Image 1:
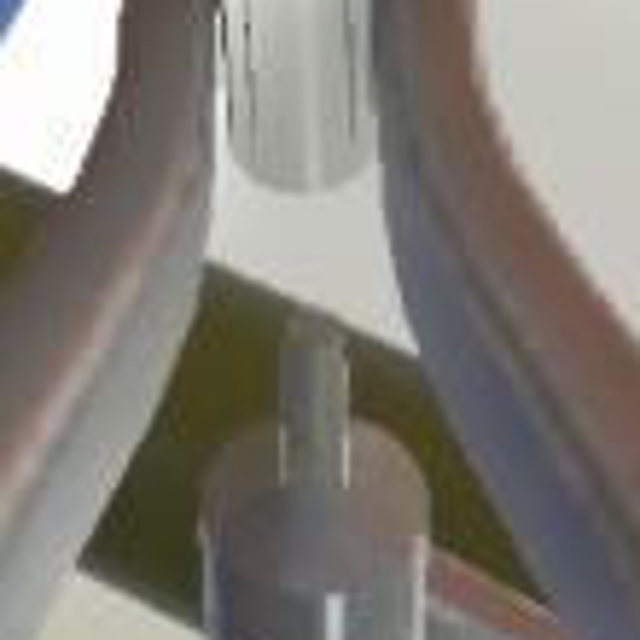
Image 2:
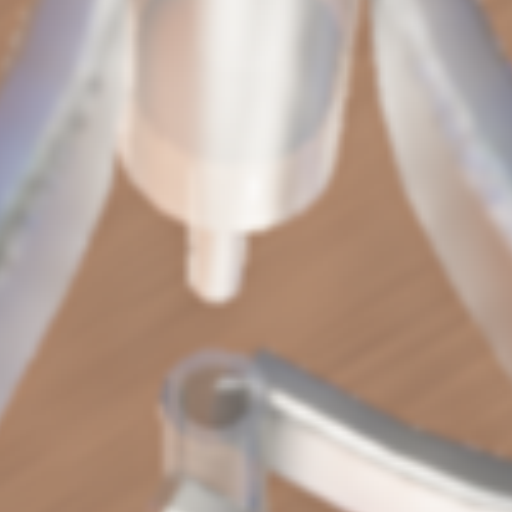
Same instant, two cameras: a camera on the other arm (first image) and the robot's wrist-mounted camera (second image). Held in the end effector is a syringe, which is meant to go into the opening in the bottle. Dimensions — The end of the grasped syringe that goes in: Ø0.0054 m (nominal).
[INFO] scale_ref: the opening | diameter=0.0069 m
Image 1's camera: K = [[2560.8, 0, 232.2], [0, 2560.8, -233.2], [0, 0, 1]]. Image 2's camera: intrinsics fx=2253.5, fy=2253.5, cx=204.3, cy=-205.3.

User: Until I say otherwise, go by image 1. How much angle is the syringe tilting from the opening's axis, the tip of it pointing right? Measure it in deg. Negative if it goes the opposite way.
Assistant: 1
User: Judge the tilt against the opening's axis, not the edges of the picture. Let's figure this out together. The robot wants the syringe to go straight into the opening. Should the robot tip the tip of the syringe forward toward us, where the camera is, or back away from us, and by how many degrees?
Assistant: Forward toward us, 3 degrees.
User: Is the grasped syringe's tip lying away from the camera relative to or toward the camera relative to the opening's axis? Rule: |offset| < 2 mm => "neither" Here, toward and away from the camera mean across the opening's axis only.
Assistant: neither
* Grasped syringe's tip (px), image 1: [313, 325]
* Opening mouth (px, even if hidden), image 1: [302, 138]
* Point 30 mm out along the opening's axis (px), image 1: [314, 416]
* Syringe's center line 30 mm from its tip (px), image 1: [314, 587]
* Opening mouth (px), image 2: [215, 397]
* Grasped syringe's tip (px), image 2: [214, 279]
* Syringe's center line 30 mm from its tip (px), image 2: [236, 58]
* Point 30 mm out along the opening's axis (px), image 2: [214, 204]
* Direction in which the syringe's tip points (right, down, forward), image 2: [-0.05, 0.72, 0.69]
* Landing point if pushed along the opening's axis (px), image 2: [214, 399]
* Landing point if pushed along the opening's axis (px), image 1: [306, 139]
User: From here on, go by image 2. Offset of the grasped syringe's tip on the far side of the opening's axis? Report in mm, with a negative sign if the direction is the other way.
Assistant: -0.2
